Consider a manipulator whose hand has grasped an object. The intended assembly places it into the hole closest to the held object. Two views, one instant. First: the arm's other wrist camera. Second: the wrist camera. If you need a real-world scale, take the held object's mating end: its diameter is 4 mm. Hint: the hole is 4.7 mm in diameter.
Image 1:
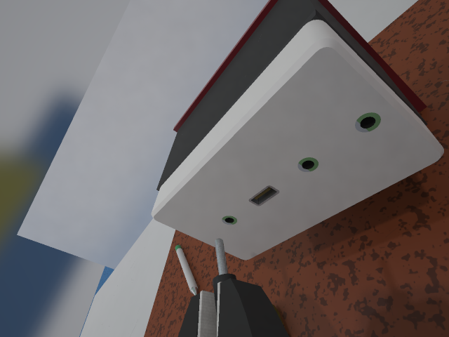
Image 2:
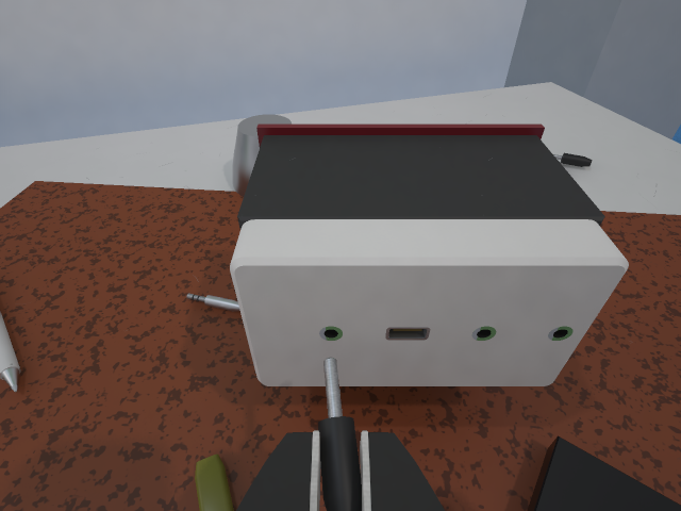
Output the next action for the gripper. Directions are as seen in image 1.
Tilt the object's tail end 14 degrees left, pivoting on its tip. Shift the object 0.4 cm right and 0.3 cm farther from the camera. Then push it straight in.
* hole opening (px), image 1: [229, 220]
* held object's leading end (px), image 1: [218, 239]
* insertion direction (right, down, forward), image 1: [0.09, -0.69, 0.72]
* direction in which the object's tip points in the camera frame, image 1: [-0.15, -0.71, 0.68]
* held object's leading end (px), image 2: [329, 359]
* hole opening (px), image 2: [331, 333]
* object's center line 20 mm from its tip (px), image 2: [336, 429]
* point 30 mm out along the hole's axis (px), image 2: [329, 420]
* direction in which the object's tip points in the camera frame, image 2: [-0.11, -0.80, 0.59]
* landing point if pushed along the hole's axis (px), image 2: [330, 324]
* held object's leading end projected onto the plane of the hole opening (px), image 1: [221, 216]
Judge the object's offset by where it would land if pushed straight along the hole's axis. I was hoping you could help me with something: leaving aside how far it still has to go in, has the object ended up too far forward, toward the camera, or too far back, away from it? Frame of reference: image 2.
forward
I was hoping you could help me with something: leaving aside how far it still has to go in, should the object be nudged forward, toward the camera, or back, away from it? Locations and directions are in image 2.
back
